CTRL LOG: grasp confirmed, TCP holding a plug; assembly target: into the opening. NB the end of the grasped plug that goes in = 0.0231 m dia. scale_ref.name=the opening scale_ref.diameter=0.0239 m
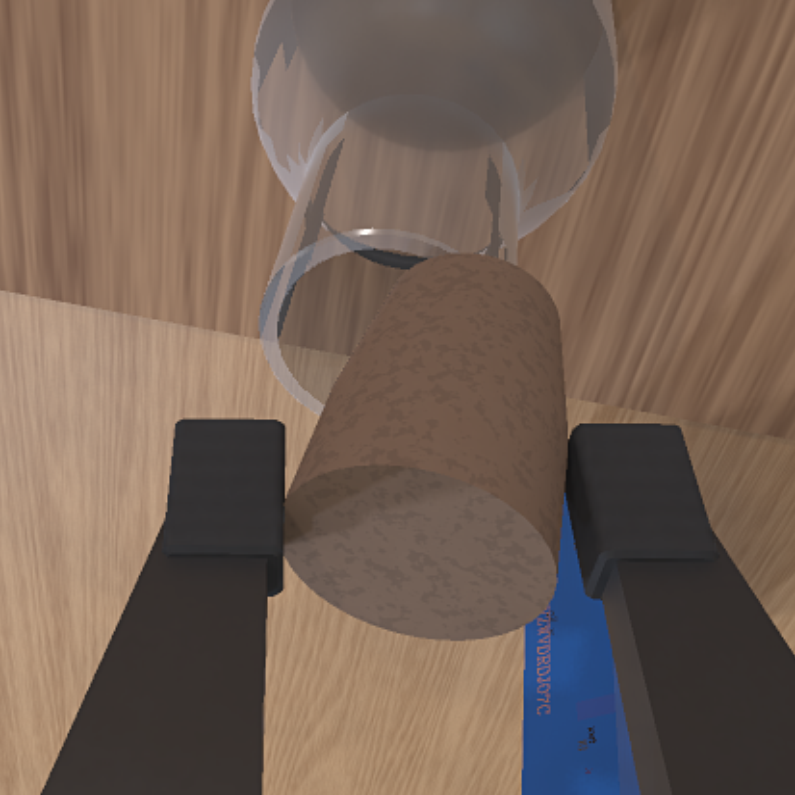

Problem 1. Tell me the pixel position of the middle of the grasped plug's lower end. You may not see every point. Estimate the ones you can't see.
x=472, y=322
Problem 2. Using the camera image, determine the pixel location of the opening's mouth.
x=383, y=341
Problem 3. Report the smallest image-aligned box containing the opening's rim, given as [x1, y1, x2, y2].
[277, 249, 492, 423]
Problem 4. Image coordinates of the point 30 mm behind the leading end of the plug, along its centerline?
x=415, y=547
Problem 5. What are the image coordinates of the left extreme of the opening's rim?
x=277, y=328
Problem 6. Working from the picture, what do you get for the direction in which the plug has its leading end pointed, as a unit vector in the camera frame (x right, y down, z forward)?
[0.26, -0.72, 0.65]
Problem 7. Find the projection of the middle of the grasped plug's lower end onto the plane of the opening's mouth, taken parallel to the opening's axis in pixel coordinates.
x=472, y=314
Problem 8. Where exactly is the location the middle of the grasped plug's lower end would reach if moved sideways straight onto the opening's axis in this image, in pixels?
x=382, y=349
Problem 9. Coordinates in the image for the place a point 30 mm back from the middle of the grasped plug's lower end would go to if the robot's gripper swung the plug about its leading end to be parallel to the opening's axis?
x=454, y=529
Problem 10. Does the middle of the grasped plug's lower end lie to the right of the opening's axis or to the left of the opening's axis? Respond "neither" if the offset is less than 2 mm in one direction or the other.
Right
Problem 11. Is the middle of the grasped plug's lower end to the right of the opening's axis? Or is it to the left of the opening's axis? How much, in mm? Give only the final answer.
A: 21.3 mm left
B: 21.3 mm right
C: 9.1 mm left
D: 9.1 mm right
D
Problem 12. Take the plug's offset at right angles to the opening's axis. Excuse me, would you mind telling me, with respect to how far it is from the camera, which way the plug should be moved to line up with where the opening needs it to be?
Farther from the camera
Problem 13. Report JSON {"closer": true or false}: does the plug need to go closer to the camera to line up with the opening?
{"closer": false}
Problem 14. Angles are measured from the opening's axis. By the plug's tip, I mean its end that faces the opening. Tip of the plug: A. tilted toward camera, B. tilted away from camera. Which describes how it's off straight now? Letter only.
A
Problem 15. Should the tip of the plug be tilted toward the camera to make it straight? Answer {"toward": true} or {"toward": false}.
{"toward": false}
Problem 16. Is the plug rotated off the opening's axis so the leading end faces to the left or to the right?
Right
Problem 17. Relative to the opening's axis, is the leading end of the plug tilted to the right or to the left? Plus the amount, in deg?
Right, 6°
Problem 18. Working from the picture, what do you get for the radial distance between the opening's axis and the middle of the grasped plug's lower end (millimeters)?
10.5 mm
